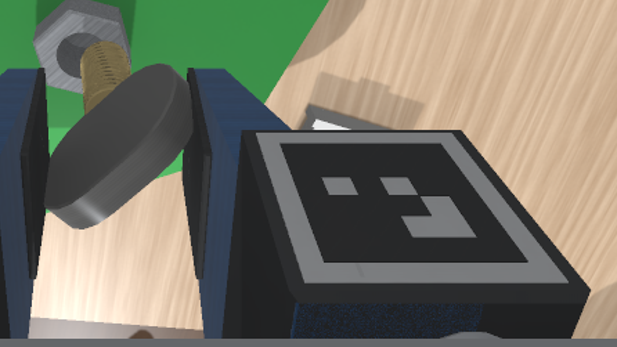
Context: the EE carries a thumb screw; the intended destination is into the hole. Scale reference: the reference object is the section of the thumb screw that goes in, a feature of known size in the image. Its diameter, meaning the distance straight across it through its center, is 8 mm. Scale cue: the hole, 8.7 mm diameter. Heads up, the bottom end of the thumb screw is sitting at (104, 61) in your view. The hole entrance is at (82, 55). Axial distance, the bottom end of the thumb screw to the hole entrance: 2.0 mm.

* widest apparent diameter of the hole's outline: 52 px
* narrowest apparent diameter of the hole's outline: 46 px
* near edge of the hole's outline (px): (83, 32)
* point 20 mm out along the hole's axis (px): (76, 123)
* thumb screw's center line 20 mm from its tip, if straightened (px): (103, 131)
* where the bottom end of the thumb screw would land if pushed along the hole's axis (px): (104, 56)

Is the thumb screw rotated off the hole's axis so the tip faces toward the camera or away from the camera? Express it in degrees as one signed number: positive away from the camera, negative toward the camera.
3

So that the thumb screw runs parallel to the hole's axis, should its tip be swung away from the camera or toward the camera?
toward

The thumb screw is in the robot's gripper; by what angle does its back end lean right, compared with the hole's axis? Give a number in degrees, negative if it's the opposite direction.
4
